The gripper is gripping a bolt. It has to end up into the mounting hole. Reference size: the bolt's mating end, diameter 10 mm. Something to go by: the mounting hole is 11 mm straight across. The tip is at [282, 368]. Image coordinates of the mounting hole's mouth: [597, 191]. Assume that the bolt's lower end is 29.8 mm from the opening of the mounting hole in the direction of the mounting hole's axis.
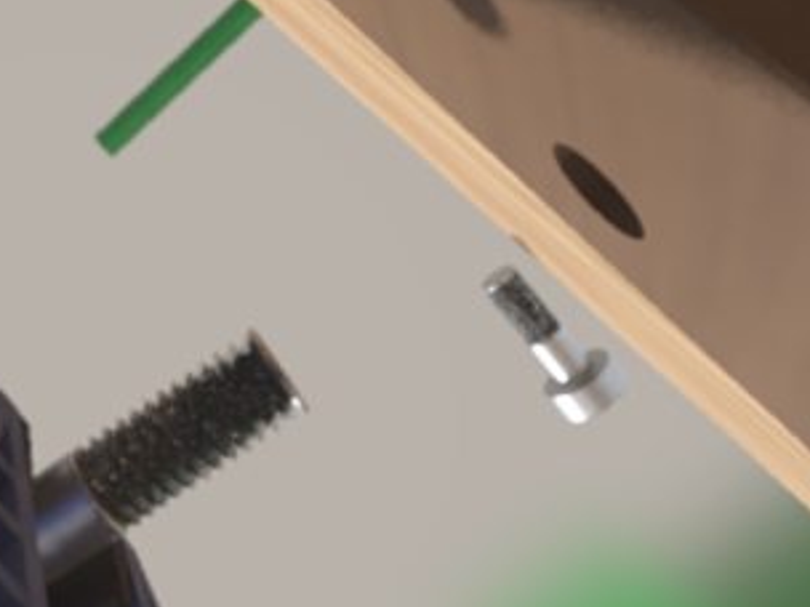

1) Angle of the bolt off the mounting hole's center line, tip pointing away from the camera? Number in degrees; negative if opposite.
3

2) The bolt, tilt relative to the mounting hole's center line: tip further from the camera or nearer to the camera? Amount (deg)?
further, 3°

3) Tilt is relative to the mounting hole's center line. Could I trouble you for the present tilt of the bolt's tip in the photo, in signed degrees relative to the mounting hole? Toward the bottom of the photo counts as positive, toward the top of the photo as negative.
+6°

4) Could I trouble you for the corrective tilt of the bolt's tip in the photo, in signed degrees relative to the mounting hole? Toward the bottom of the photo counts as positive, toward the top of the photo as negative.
-6°

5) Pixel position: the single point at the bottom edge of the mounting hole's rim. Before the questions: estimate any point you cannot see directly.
[641, 239]

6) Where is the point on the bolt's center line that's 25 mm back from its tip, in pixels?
[66, 513]

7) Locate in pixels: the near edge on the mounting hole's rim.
[612, 182]

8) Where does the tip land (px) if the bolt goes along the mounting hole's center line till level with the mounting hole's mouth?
[551, 142]
